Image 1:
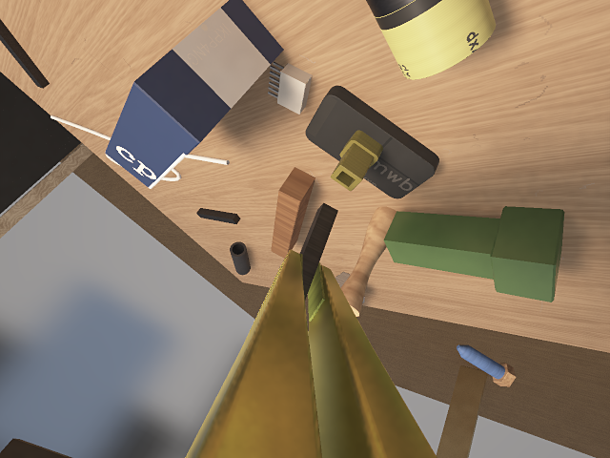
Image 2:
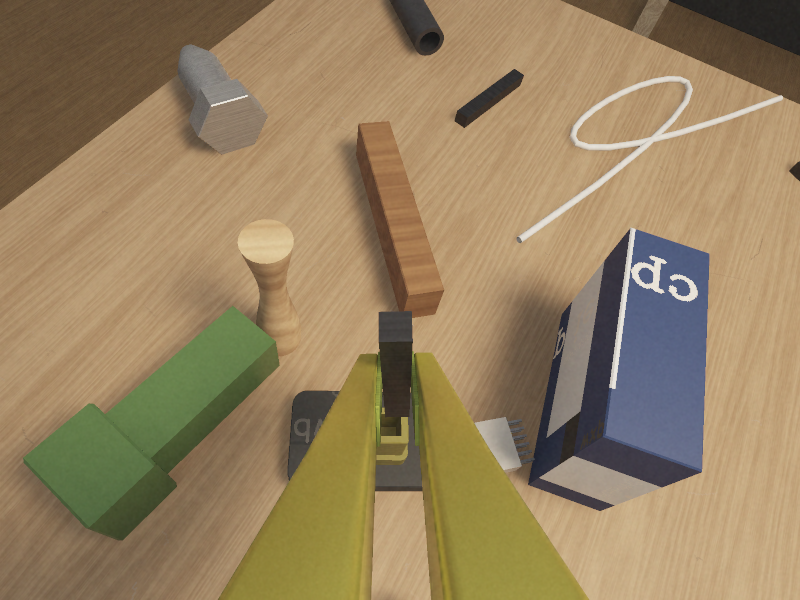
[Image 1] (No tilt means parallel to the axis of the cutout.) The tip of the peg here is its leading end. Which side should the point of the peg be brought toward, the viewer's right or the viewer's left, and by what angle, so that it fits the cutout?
The viewer's right, 7°
